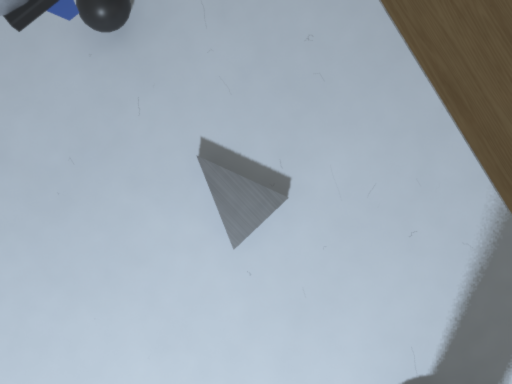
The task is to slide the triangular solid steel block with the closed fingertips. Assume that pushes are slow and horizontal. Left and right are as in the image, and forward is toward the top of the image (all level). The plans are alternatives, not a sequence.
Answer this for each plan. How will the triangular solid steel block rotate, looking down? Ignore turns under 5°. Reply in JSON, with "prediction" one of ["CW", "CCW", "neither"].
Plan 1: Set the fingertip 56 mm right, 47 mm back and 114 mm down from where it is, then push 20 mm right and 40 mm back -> {"prediction": "CCW"}
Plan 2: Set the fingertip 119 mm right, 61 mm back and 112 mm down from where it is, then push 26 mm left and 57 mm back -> {"prediction": "CW"}
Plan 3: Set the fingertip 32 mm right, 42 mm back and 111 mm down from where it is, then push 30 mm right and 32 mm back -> {"prediction": "neither"}
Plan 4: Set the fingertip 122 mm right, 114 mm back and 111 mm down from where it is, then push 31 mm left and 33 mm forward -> {"prediction": "CCW"}
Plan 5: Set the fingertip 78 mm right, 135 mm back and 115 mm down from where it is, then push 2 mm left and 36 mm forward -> {"prediction": "CW"}
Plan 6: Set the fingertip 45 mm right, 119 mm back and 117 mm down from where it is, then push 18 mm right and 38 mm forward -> {"prediction": "CW"}
